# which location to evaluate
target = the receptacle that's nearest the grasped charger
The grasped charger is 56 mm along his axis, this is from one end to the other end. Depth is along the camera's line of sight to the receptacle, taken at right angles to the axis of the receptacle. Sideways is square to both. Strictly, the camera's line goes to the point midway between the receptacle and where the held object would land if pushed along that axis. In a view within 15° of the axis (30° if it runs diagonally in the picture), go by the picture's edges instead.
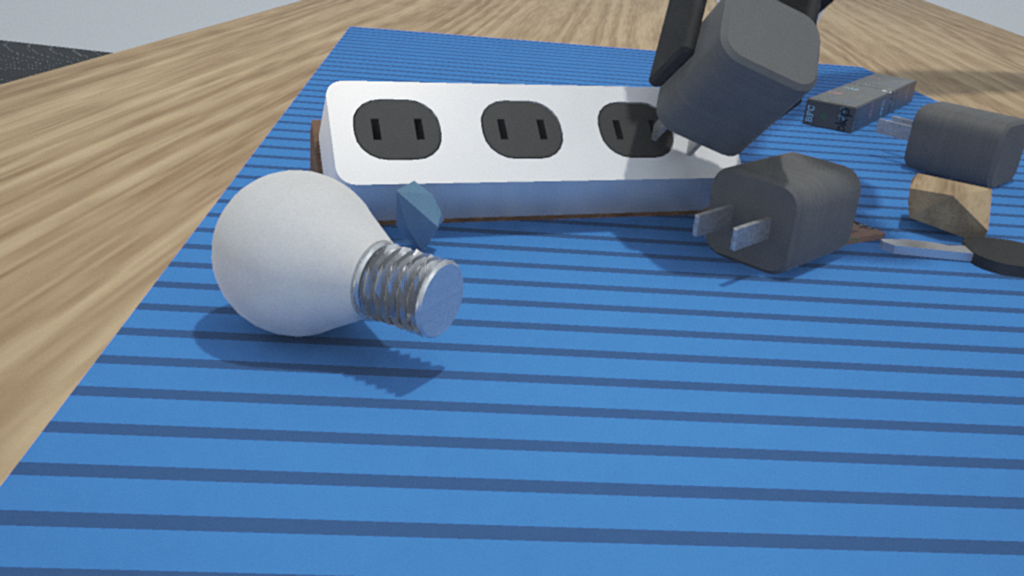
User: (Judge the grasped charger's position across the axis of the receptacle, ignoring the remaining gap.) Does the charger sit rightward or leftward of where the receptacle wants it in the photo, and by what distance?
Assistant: Rightward, 11.2 mm
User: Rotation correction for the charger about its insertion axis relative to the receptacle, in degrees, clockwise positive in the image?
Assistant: -24
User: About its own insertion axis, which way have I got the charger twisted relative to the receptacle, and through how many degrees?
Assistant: Clockwise, through 24 degrees.
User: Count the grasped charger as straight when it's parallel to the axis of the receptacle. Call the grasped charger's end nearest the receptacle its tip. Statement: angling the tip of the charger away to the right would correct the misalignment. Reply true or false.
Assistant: true
